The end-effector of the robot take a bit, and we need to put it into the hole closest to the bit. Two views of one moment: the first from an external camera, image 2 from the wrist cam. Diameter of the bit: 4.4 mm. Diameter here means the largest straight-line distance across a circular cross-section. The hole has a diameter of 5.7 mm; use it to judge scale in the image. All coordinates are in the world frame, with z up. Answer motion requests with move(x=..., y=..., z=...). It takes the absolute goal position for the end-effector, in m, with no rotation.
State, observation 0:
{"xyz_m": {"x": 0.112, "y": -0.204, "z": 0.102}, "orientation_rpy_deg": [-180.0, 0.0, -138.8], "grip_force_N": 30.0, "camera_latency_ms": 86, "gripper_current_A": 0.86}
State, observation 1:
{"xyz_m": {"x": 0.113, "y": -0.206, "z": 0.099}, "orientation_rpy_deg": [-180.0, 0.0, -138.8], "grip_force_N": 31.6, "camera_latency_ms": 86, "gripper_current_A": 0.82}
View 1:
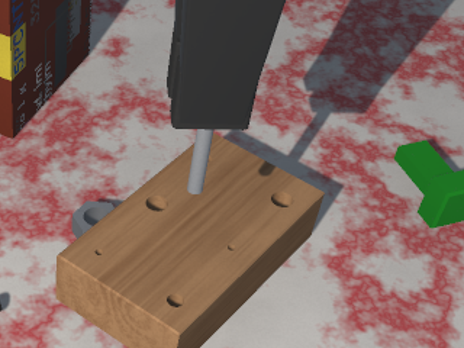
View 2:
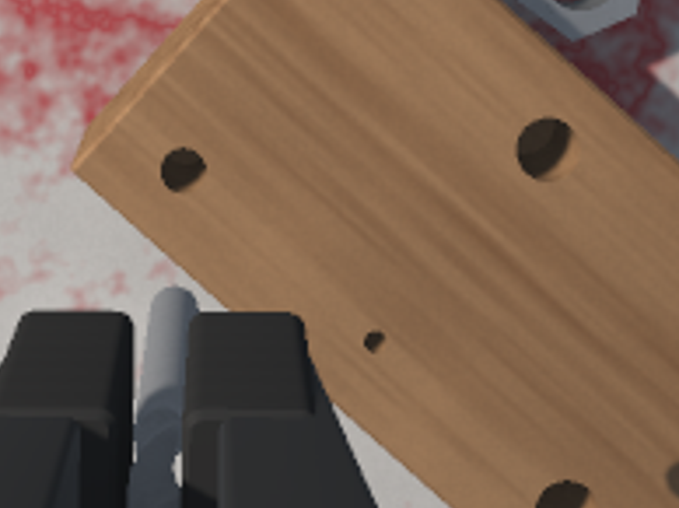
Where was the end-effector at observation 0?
{"x": 0.112, "y": -0.204, "z": 0.102}
